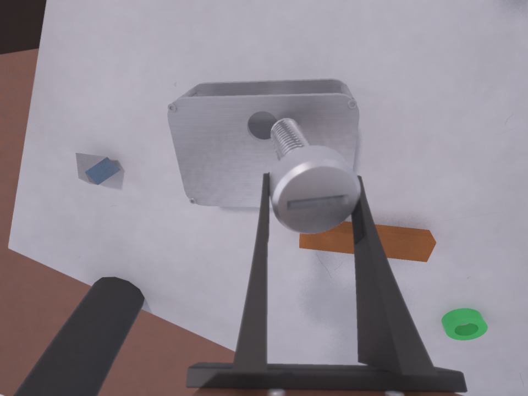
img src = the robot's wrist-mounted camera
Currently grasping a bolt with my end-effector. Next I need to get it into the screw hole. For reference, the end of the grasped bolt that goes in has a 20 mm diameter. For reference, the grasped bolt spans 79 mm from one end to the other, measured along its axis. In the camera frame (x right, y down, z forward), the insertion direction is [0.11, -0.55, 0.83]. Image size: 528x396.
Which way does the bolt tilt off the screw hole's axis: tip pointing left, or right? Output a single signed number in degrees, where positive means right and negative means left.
-12.8
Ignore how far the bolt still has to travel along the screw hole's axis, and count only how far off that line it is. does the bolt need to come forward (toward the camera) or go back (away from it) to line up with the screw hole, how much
back, 3.3 mm
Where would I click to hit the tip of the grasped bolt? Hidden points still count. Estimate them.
(285, 132)
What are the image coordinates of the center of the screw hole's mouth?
(262, 127)
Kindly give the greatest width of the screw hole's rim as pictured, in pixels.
32 px
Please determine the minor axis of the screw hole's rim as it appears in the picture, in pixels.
30 px
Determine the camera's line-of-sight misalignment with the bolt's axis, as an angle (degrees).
23.8°
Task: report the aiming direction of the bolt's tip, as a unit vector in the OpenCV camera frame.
[-0.11, -0.56, 0.82]
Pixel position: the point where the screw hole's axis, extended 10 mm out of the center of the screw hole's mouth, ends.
(261, 132)
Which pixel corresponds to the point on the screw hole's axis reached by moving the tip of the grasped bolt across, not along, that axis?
(261, 131)
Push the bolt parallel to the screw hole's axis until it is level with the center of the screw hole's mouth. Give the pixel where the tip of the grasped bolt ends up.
(286, 127)
